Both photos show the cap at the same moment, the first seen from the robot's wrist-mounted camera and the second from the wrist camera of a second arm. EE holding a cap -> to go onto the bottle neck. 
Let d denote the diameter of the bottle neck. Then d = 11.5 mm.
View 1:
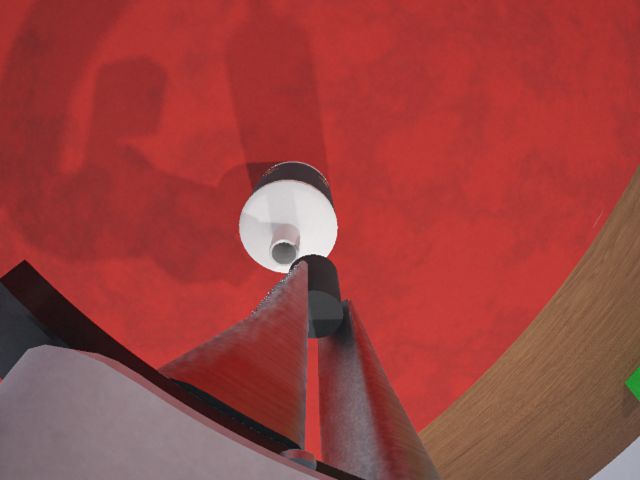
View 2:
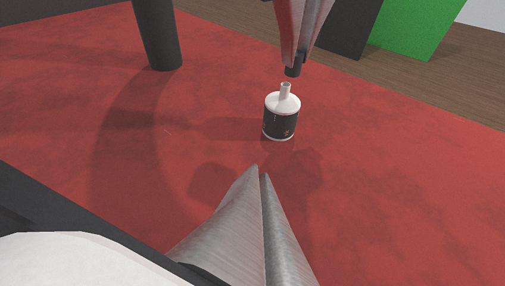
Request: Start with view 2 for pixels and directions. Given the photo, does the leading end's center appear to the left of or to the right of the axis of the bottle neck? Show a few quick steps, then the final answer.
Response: Leading end at [292, 73], bottle neck at [285, 84]
Gap along the axis ≈ 8.0 mm
Pushed straight on, it lands at [290, 79]
Its miss has a component of 4.1 px to the right
Scale that way ≈ 0.87 px/mm
Offset = 4.1 / 0.87 = 4.7 mm
Answer: Right
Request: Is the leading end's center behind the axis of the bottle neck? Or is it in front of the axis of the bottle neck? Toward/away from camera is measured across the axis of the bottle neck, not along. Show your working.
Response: View 2: leading end at [292, 73], bottle neck at [285, 84]
View 1: leading end at [312, 276], bottle neck at [283, 253]
Let g be the gap along the axis, d the offset away from view 2's camera, and s the offset to the right in view 2
s ≈ 4.7 mm
In view 2 it looks 12.6 mm out along the axis: 0.85 g + 0.52 d - 0.01 s = 12.6
In view 1 it looks 11.6 mm across the axis (right is positive): 0.99 d + 0.13 s = 11.6
Solving: g = 8.1 mm, d = 11.1 mm
Answer: Behind
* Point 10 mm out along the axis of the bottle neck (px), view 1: [281, 265]
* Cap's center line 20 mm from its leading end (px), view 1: [313, 307]
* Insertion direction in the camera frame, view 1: [-0.02, -0.40, 0.92]
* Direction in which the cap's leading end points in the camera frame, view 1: [-0.02, -0.40, 0.92]
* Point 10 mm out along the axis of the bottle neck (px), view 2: [287, 76]
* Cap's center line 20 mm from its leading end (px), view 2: [295, 56]
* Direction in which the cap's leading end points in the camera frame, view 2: [-0.05, 0.68, 0.73]
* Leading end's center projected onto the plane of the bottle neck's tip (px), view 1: [312, 265]
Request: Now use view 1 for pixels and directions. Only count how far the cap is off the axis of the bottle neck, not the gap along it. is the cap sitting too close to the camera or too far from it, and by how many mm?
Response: too far from the camera, 4.3 mm
